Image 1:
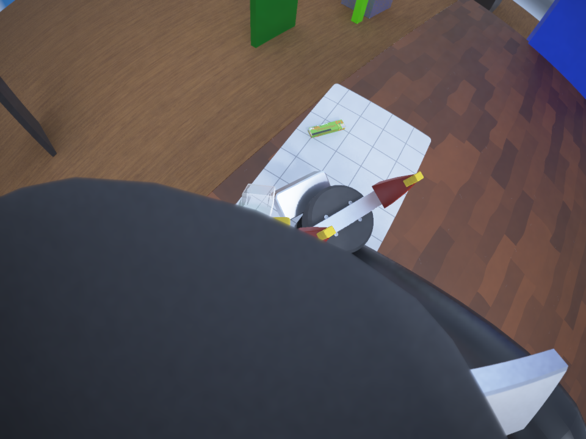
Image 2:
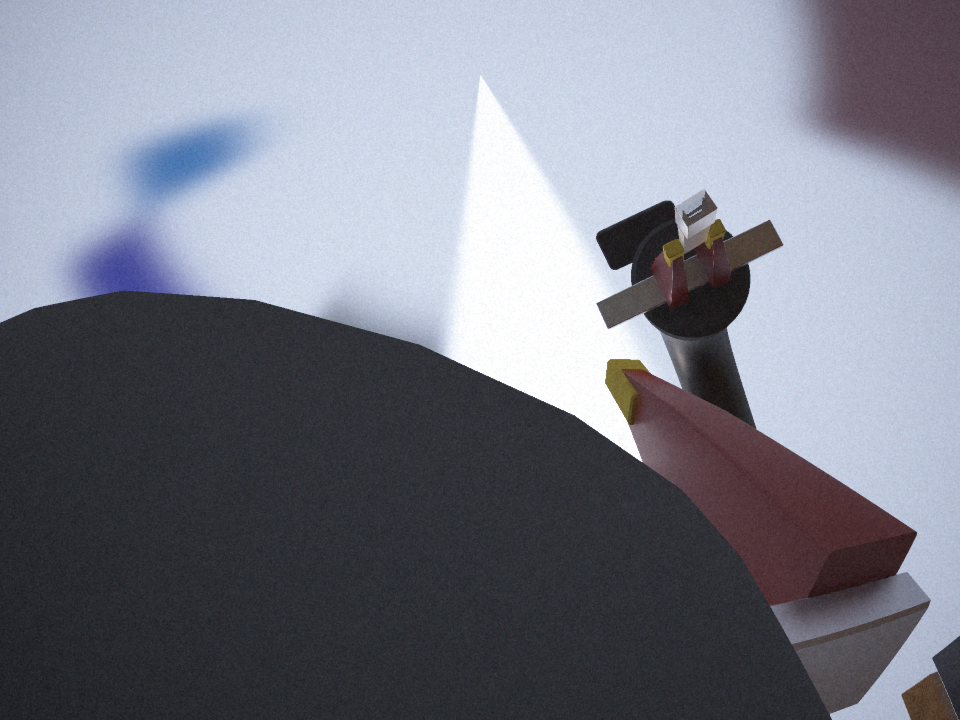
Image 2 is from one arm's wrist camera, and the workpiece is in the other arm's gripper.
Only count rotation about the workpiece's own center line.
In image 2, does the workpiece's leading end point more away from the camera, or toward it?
toward

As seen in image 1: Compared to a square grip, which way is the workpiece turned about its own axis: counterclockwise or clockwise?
clockwise

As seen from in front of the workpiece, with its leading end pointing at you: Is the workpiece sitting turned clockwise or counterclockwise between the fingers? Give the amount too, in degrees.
counterclockwise, 6°

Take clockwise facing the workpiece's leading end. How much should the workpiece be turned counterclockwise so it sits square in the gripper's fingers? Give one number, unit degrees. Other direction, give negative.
-6

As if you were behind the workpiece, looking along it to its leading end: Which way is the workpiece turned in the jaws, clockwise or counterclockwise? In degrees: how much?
clockwise, 6°
